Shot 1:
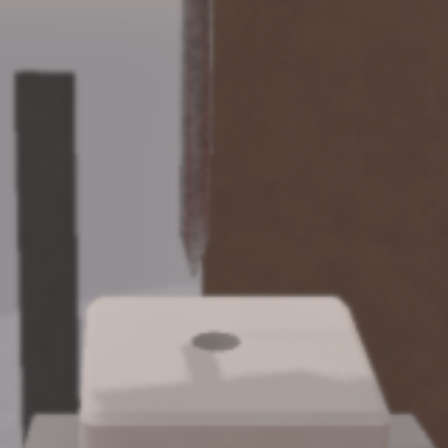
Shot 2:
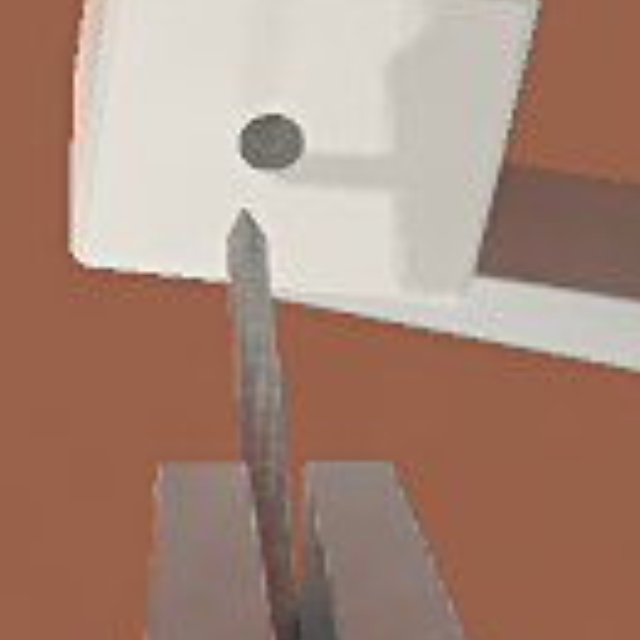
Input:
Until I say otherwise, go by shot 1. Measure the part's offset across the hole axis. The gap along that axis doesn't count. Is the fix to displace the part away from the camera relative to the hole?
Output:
No

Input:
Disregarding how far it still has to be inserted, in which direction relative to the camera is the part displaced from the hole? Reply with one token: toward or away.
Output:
away

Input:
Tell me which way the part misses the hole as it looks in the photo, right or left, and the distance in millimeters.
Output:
Left, 2.8 millimeters
